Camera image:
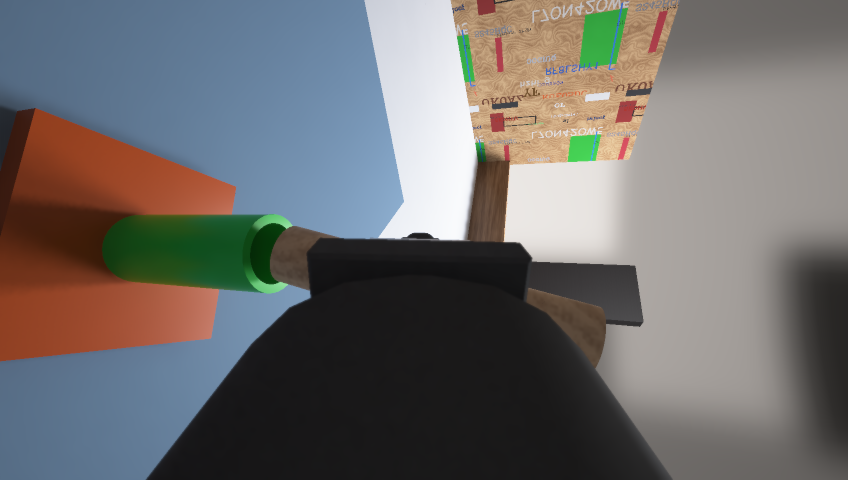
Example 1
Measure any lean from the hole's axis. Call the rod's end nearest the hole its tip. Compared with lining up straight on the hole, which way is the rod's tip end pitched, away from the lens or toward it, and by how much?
Toward the lens, 8°
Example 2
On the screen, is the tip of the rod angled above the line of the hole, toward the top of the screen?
Yes
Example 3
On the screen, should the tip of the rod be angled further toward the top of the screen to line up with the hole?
No
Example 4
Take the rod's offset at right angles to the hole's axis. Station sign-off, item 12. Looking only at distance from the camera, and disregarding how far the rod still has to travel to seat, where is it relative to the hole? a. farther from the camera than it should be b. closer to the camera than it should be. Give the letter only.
b
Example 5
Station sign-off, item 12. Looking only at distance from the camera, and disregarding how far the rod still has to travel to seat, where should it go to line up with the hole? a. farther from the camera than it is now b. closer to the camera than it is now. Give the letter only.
a
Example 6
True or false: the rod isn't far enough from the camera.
True
